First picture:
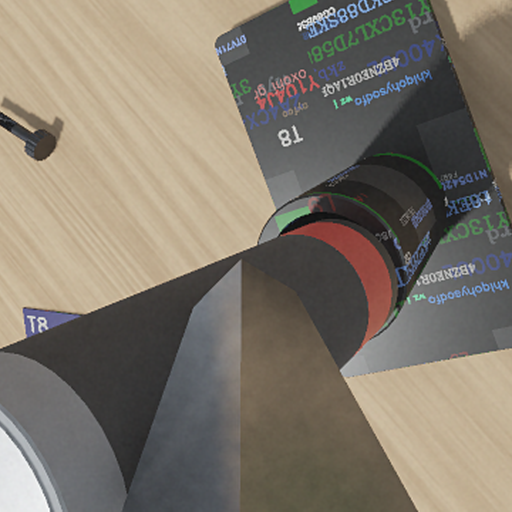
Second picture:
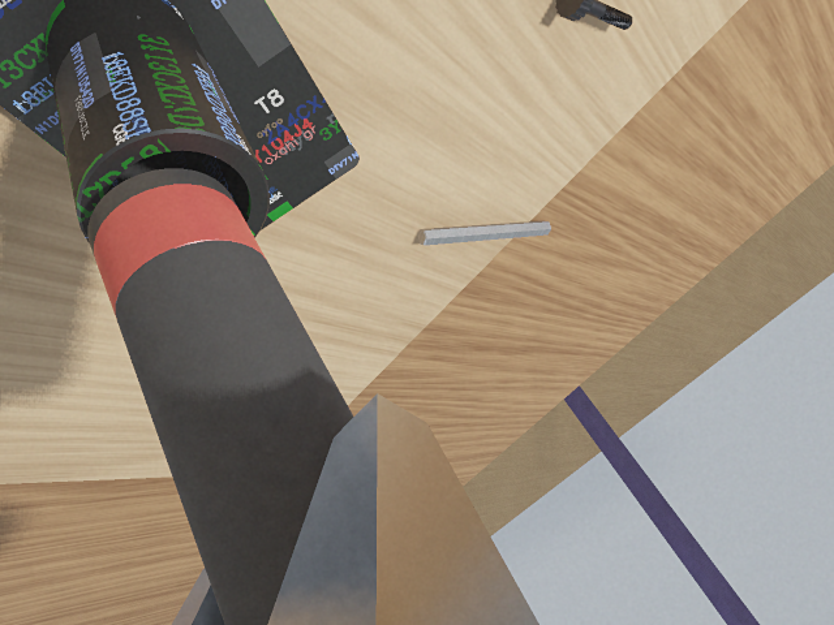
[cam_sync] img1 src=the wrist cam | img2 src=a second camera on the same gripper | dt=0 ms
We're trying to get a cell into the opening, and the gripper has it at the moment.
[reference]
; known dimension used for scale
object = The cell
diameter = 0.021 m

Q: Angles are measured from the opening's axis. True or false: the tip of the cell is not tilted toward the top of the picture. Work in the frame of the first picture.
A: True
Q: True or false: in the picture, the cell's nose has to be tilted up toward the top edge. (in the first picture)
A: True
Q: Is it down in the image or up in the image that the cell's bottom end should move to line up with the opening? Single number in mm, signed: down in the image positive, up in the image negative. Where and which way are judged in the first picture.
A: -0.3
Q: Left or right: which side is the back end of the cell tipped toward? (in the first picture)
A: Left
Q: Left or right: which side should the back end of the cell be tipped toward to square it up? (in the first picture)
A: Right
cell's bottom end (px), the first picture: x=337, y=279
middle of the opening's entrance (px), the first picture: x=326, y=271
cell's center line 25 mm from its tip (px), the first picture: x=268, y=325
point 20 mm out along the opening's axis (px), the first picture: x=283, y=315
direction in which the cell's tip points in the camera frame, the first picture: [0.48, -0.10, 0.87]
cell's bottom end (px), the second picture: x=165, y=225
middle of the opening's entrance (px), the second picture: x=181, y=212
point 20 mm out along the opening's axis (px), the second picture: x=214, y=306
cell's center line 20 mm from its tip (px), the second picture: x=211, y=325
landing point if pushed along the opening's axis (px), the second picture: x=162, y=216
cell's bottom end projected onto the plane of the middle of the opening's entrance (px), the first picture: x=341, y=275
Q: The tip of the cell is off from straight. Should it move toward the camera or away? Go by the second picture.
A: away
